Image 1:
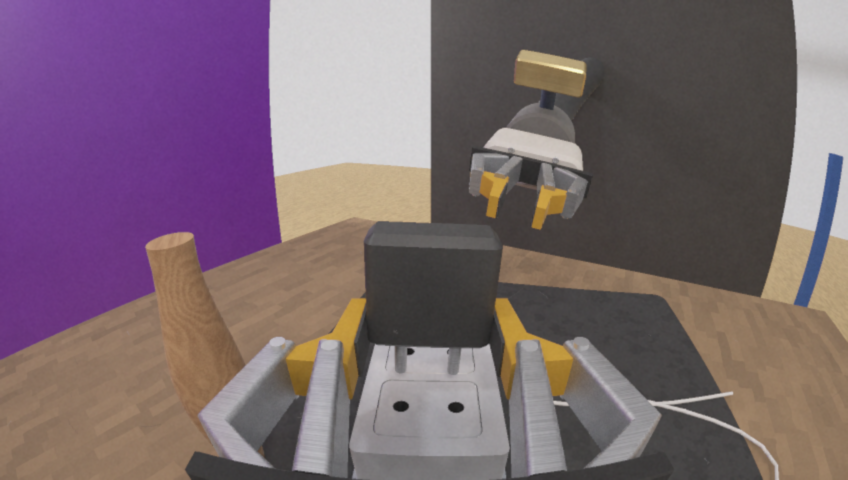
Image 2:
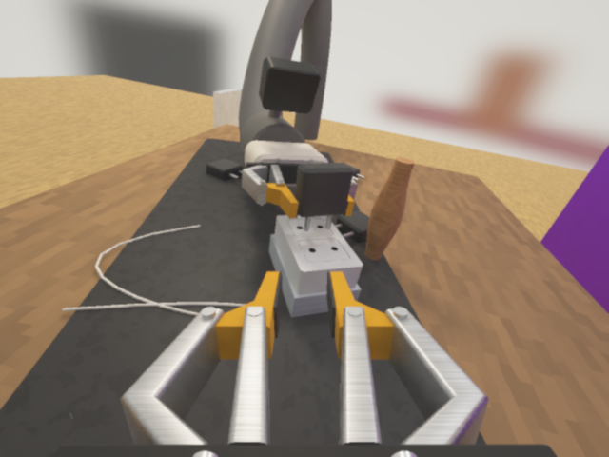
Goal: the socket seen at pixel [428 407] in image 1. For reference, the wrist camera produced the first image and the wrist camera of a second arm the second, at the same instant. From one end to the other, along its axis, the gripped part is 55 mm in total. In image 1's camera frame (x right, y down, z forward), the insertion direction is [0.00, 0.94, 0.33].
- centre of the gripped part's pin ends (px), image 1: [426, 371]
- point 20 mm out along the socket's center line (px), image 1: [428, 363]
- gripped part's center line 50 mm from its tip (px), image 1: [433, 244]
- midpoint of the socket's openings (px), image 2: [310, 227]
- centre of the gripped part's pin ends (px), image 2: [317, 229]
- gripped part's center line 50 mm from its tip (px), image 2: [325, 171]
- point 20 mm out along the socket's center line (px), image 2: [313, 207]
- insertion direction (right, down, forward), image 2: [-0.15, 0.85, 0.51]
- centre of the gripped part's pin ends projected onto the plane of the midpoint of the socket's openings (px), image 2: [316, 235]
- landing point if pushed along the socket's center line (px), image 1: [426, 383]
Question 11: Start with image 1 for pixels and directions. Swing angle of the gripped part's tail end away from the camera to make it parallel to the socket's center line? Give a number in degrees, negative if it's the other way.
2
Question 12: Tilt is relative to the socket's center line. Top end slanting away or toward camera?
toward
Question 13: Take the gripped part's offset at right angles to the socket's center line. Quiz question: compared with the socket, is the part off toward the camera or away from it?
Away from it
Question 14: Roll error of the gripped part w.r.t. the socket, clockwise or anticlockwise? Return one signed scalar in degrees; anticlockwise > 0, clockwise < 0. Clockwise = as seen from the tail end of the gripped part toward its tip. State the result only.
2
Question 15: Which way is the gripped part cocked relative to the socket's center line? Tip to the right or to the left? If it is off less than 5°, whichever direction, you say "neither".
neither
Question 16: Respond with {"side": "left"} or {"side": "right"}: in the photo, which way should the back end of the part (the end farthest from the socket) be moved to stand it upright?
{"side": "left"}
